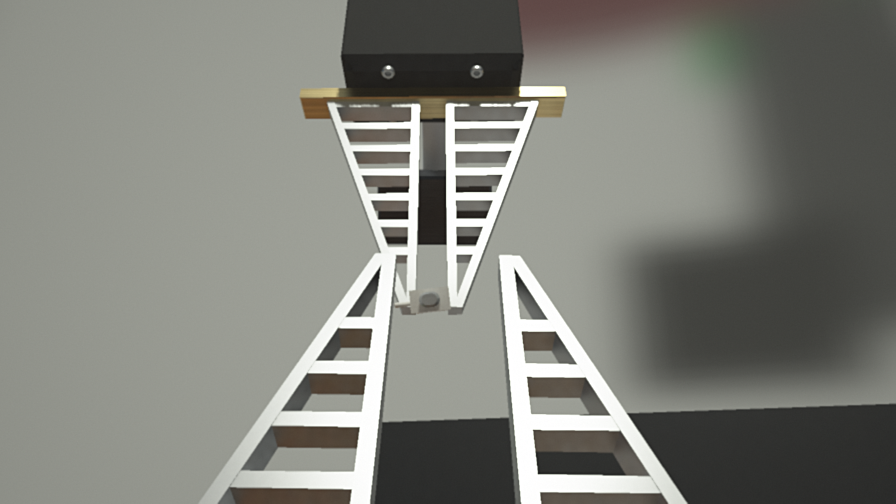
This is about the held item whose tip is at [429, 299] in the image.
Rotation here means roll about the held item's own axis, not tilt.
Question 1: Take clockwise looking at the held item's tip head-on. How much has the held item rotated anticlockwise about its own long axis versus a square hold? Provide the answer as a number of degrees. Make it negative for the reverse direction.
6.0
